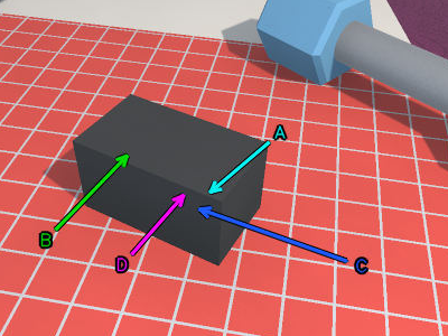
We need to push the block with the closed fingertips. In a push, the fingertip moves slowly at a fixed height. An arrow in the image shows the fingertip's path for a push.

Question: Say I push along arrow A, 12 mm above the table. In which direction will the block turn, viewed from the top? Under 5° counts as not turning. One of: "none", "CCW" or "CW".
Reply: CW
